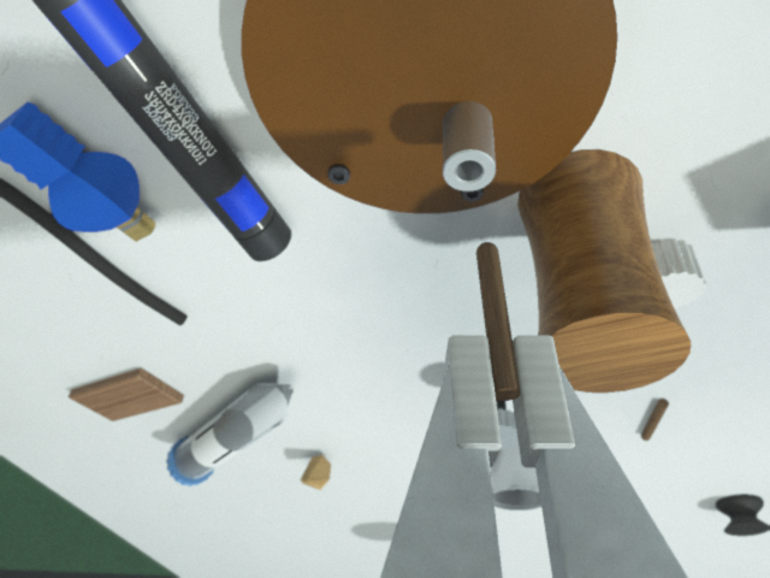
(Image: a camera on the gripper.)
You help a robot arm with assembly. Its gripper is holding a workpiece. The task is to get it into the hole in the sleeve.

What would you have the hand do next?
Tilt the workpiece's back end 4 degrees left, pivoting on its tip. Shift the workpiece 3 mm left and 4 mm to the near side. Then push it straight in.
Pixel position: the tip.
(486, 244)
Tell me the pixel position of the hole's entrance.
(469, 172)
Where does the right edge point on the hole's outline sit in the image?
(482, 171)
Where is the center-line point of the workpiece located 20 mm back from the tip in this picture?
(495, 314)
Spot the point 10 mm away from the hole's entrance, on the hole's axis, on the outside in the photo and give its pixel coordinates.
(470, 198)
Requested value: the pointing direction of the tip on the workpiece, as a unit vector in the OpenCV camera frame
[0.00, -0.79, 0.61]
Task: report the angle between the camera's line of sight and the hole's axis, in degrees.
40
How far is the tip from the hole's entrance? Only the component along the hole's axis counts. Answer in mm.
22 mm
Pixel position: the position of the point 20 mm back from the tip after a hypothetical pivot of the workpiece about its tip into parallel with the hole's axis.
(490, 313)
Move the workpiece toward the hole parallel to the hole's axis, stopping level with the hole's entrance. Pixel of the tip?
(482, 182)
